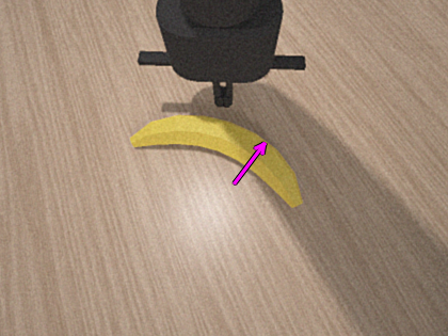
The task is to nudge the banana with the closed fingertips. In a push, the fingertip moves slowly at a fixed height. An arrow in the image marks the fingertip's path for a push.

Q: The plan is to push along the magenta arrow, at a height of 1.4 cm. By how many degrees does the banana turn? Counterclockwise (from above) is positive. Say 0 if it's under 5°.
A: 27

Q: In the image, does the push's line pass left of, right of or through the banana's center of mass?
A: Right of it

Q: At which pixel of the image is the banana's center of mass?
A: (221, 144)

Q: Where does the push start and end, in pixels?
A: From (234, 183) to (264, 144)
